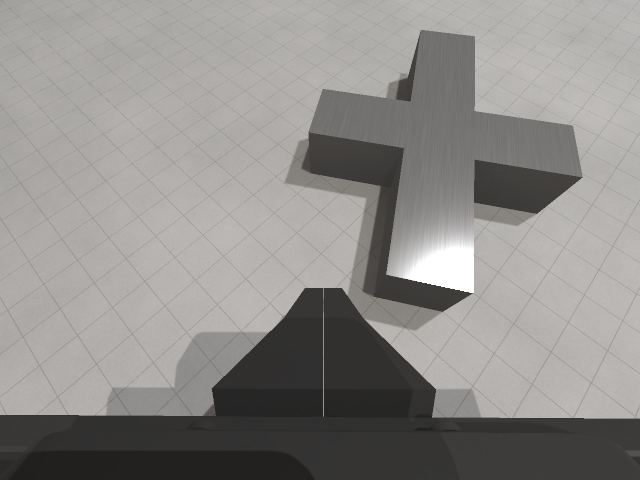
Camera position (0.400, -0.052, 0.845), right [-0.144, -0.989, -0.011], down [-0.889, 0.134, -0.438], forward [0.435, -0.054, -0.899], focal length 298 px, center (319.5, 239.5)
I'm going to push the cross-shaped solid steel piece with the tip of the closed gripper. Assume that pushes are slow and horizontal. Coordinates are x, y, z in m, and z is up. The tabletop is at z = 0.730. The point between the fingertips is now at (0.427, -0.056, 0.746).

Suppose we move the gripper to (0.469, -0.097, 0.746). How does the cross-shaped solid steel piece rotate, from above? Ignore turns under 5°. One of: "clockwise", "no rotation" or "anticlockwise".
anticlockwise

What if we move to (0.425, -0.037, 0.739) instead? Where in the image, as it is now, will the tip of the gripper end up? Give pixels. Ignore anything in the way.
(270, 313)
